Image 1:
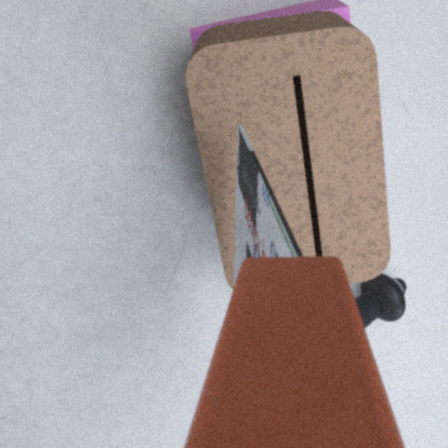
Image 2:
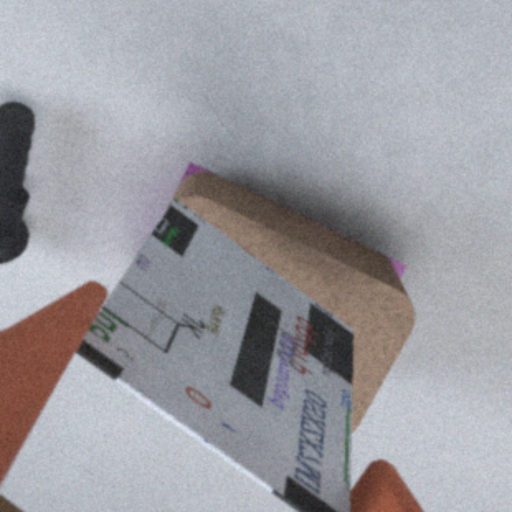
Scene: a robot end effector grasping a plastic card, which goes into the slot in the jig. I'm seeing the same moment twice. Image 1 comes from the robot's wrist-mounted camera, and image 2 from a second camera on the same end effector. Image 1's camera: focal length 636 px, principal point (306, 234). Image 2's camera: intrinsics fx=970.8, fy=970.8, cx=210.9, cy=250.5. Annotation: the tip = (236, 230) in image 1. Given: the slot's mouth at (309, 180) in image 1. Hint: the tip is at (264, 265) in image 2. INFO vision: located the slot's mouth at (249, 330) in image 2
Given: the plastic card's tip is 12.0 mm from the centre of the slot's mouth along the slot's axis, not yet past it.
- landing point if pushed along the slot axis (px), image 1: (236, 211)
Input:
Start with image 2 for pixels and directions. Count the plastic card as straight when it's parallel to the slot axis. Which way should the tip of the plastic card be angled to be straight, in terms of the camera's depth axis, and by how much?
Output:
Away from the camera, 5°
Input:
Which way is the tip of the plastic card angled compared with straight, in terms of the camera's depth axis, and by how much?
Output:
Toward the camera, 5°
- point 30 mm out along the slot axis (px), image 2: (247, 372)
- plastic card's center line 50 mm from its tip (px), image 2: (239, 353)
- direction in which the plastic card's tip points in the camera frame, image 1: [-0.22, -0.44, 0.87]
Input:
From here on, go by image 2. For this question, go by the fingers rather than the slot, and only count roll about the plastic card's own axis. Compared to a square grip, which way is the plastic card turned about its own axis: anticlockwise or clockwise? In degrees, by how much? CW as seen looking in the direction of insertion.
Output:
clockwise, 4°
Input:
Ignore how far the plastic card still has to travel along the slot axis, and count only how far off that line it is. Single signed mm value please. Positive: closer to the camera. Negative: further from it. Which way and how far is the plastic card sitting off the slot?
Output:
20.6
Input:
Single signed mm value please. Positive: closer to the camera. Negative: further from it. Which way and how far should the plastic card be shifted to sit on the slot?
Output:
-20.6
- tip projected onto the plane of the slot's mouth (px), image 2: (264, 253)
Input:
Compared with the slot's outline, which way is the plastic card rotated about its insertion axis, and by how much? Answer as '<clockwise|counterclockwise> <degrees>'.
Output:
clockwise 11
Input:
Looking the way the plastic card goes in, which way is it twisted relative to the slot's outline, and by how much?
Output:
Clockwise, 11°
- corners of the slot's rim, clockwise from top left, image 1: (292, 77), (300, 76), (324, 270), (317, 271)
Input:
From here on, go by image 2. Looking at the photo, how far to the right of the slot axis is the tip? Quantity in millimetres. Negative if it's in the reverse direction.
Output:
+3.2
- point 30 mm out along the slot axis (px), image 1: (324, 227)
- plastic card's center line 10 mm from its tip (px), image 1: (242, 249)
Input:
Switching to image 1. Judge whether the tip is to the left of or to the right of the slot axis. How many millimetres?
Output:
left, 20.1 mm
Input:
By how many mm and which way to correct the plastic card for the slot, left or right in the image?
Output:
20.1 mm right
